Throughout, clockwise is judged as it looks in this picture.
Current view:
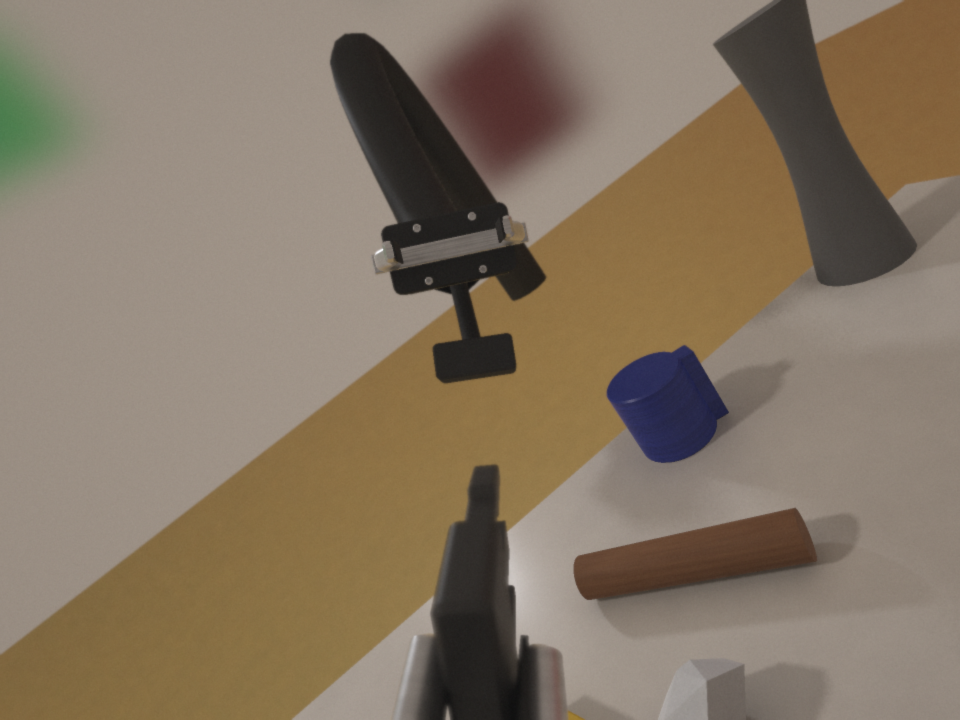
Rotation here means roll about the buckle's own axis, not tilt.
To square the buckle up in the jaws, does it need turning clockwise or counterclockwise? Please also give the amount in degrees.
Clockwise, 11 degrees
